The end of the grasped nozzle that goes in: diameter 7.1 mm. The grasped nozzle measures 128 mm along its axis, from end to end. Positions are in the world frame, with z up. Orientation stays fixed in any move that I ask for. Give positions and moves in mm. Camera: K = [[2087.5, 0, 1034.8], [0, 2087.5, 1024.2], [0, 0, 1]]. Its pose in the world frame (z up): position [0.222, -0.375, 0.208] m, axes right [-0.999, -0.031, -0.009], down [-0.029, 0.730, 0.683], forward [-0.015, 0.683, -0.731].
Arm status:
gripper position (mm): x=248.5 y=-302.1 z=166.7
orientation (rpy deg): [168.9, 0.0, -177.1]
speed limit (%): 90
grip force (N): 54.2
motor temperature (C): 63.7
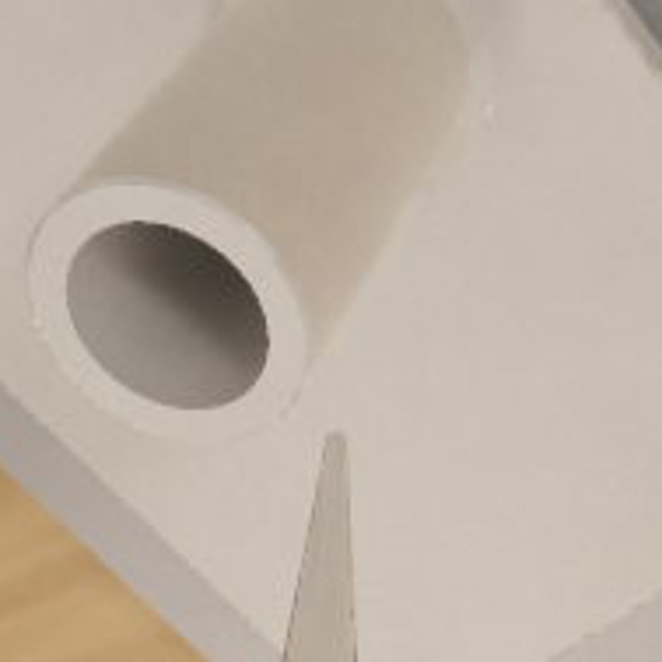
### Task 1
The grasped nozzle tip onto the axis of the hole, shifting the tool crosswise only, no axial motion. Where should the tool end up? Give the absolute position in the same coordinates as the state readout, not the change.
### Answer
x=259.1 y=-309.6 z=166.7
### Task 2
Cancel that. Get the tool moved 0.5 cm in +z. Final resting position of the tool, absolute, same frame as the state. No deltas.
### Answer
x=248.5 y=-302.1 z=171.7
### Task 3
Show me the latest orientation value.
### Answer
[168.9, 0.0, -177.1]
